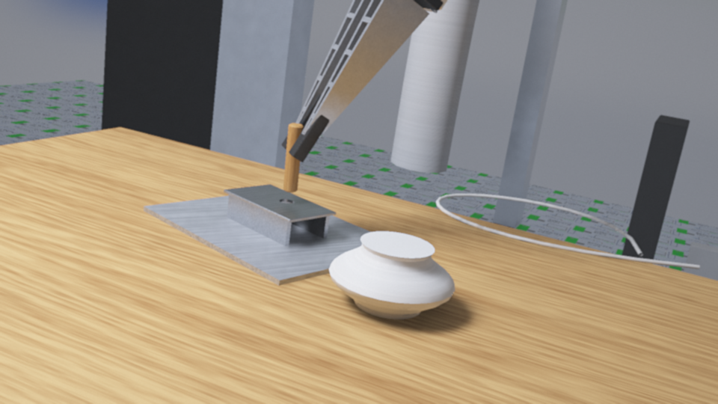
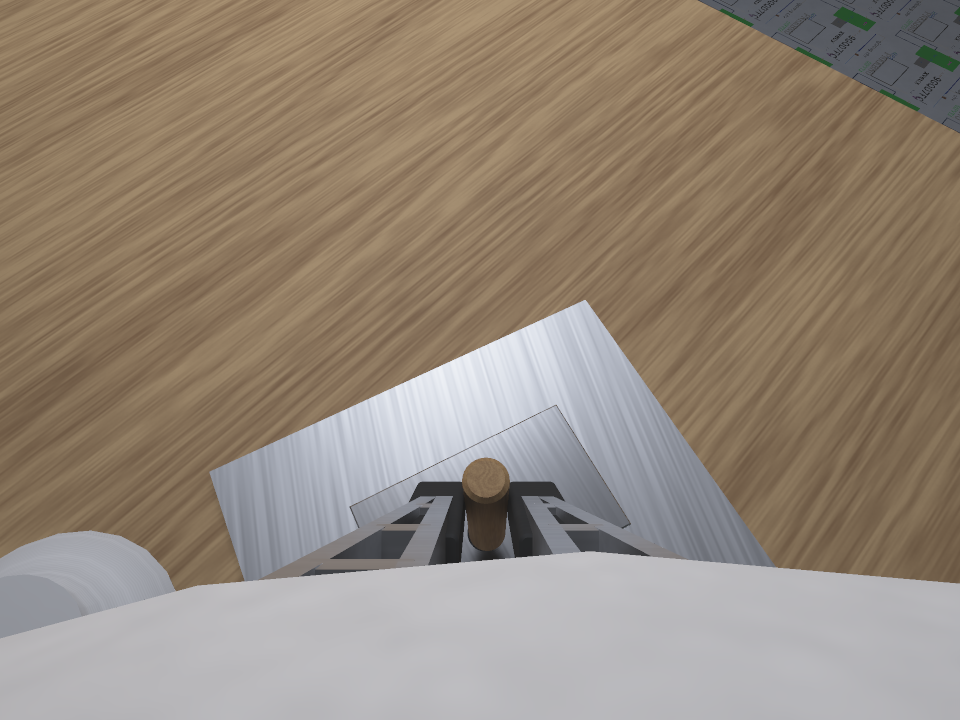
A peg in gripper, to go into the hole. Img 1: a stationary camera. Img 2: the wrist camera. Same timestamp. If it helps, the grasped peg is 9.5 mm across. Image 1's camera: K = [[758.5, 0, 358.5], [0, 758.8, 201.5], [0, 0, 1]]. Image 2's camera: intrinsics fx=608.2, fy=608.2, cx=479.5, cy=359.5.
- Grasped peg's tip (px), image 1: (290, 190)
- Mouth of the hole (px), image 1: (286, 201)
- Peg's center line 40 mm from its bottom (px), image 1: (295, 131)
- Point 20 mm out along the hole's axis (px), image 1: (290, 172)
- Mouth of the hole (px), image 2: (485, 532)
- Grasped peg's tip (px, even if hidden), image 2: (487, 533)
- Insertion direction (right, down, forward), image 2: [0.00, 0.46, 0.89]
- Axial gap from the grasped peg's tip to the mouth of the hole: 7.2 mm
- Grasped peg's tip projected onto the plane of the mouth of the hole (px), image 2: (486, 538)
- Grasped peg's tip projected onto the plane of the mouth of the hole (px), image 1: (288, 201)
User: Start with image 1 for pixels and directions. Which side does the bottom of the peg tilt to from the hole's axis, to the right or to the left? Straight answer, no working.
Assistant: Right
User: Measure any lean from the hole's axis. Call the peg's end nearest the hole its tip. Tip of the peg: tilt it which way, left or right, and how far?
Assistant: 2° to the left
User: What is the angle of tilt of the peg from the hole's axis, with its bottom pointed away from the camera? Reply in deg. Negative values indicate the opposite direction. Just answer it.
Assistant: +1
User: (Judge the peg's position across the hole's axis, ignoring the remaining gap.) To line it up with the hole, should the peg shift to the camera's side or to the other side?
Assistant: the camera's side
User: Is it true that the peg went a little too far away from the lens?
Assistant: Yes
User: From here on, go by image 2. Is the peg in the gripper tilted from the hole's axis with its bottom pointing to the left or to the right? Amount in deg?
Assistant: Right, 1 deg
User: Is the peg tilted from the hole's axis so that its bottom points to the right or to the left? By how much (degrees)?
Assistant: Right, 1 deg
